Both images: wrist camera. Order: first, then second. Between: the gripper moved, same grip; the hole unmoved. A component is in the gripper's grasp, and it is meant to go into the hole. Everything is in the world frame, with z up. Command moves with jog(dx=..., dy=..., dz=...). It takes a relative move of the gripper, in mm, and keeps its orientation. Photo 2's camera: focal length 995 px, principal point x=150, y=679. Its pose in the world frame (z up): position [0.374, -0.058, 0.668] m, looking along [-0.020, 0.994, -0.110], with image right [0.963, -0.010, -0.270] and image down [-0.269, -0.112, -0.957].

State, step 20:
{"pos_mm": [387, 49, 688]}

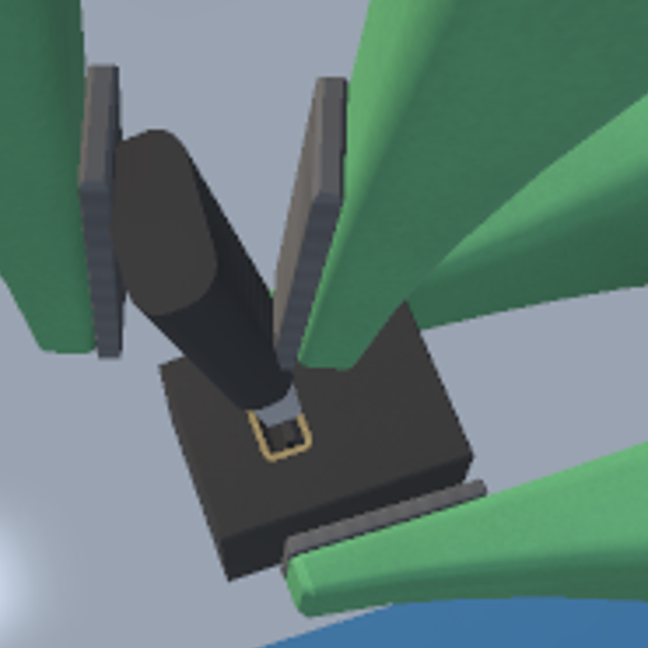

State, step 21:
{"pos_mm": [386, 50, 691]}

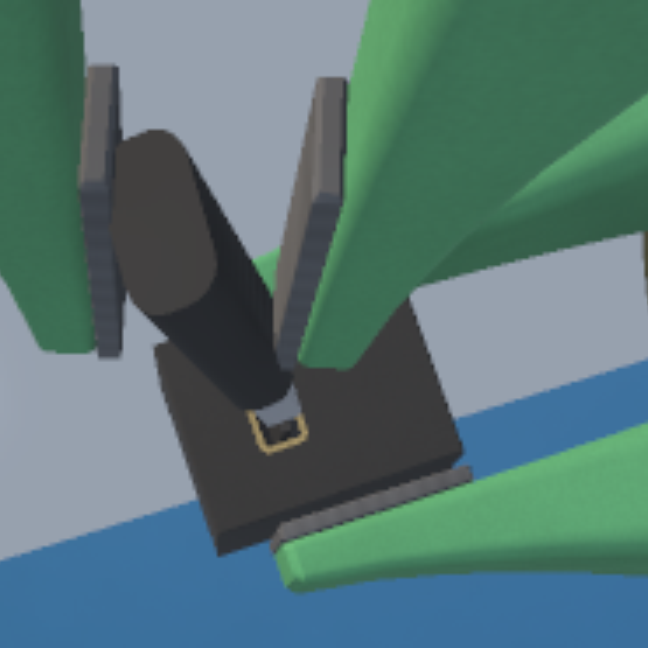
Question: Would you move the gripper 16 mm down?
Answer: jog(dx=0, dy=0, dz=-16)
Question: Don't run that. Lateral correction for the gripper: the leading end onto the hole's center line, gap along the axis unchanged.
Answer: jog(dx=0, dy=0, dz=0)
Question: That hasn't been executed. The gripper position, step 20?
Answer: [387, 49, 688]
